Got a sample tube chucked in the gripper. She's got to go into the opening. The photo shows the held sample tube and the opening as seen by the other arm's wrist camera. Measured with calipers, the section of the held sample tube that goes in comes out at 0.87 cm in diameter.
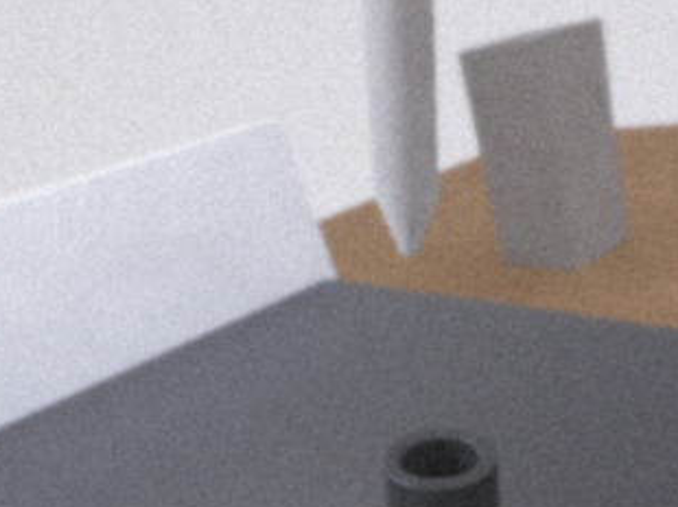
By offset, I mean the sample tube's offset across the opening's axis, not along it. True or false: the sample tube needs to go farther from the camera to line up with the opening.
False
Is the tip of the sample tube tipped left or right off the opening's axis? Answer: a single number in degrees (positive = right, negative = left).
-3
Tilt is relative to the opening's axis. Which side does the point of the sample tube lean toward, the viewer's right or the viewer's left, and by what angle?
The viewer's left, 3°
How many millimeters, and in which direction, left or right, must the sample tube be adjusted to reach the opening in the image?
1.5 mm, right
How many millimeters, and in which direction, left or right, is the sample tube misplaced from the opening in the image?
1.5 mm, left
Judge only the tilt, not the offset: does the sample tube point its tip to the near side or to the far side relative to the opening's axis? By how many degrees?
1 degree to the near side
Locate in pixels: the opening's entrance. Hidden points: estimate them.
(439, 455)
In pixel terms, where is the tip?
(409, 253)
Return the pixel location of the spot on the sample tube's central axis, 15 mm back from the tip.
(403, 131)
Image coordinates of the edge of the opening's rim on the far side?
(437, 435)
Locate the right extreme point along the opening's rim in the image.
(478, 451)
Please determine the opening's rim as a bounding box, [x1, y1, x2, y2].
[399, 435, 478, 476]
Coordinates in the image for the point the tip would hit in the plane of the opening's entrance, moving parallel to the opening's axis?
(422, 384)
